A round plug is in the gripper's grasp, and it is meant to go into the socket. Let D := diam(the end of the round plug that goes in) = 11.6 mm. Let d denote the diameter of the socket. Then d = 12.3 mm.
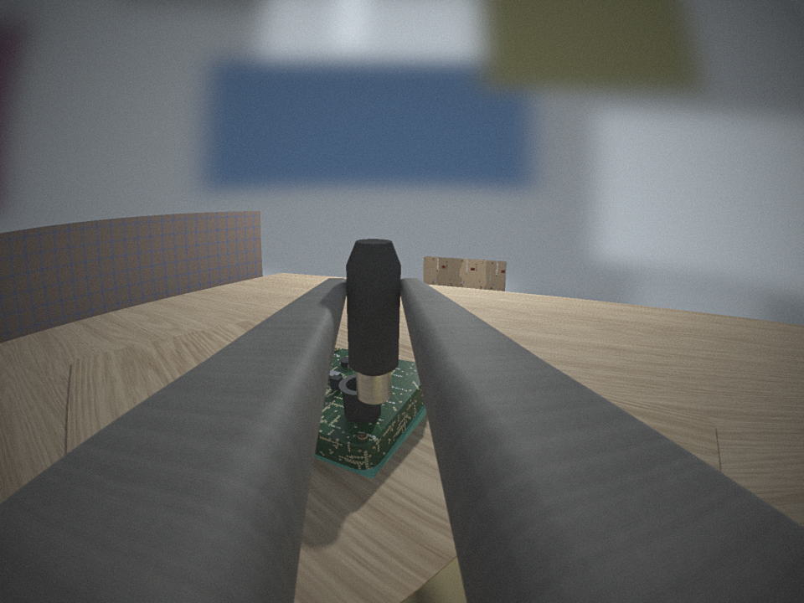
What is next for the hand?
Swing the round plug's back end 3° left, pivoting on its tip. Shift the round plug 4.7 mm left and 29.2 mm farther from the camera. Then push it straight in.
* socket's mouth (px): [360, 383]
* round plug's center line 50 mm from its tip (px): [373, 250]
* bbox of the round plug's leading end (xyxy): [362, 392, 385, 405]
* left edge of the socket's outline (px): [345, 384]
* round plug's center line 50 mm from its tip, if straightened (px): [364, 250]
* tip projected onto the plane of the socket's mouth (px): [376, 423]
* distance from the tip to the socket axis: 29.5 mm
